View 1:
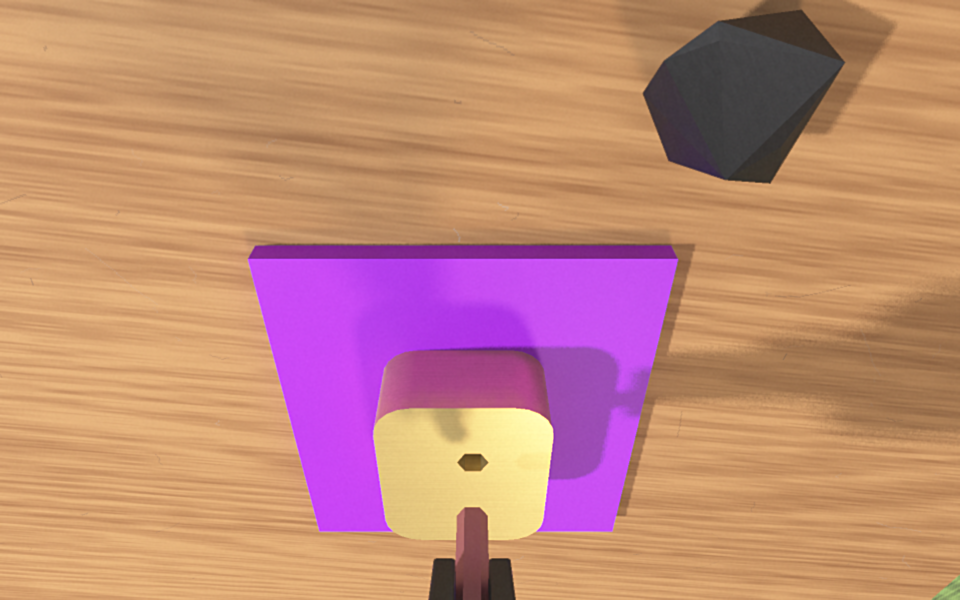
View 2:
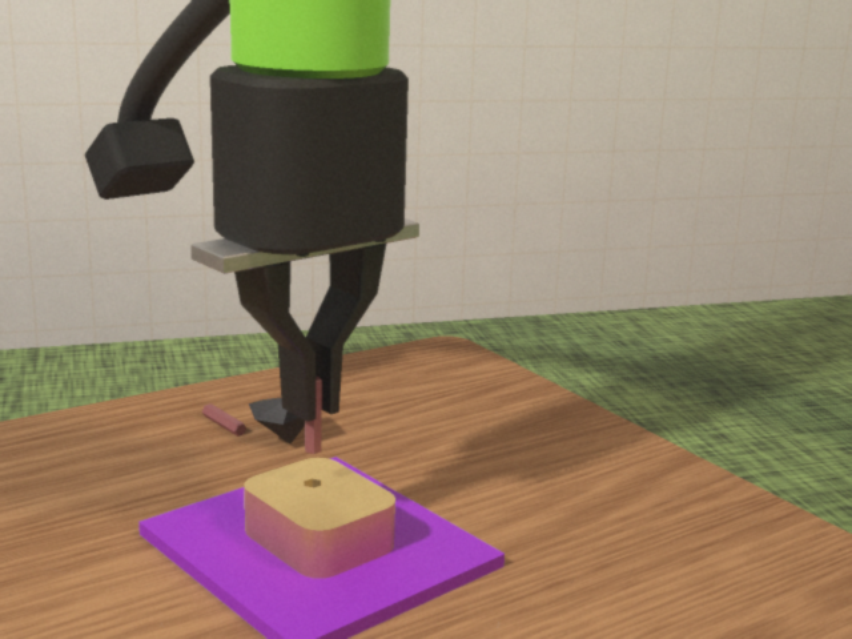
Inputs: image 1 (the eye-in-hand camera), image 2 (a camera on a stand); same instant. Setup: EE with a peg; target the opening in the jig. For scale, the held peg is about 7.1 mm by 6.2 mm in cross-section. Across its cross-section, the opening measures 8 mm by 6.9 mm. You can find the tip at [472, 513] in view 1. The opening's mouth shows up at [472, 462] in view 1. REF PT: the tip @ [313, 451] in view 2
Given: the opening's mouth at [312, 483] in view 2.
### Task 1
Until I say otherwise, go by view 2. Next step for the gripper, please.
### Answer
It's lined up and straight, so push it straight in.
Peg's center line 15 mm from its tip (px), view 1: [472, 576]
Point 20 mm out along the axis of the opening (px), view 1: [472, 536]
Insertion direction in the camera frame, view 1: [0.00, -0.59, 0.80]
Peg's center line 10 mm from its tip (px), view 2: [313, 427]
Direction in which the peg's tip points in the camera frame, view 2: [-0.03, 0.94, 0.33]
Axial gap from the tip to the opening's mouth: 14 mm
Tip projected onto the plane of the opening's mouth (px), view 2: [313, 483]
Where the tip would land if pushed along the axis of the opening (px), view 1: [472, 463]
